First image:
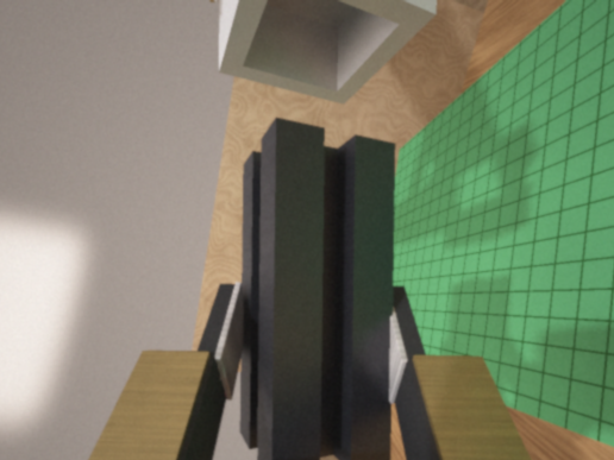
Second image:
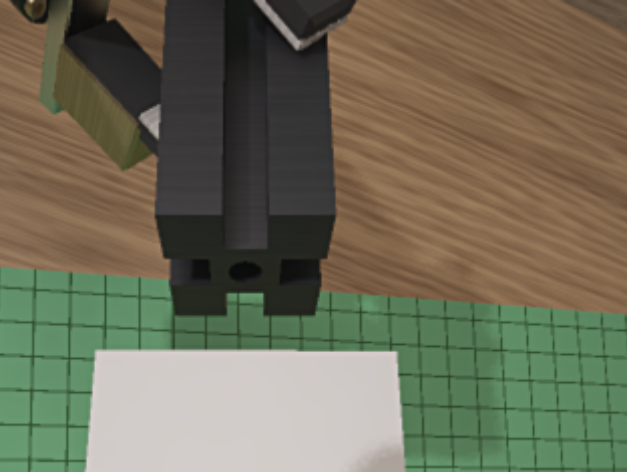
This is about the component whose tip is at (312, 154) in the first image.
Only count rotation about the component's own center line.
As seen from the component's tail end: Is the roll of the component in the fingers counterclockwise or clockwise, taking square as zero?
Clockwise
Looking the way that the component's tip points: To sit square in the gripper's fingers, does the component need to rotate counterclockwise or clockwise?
Counterclockwise
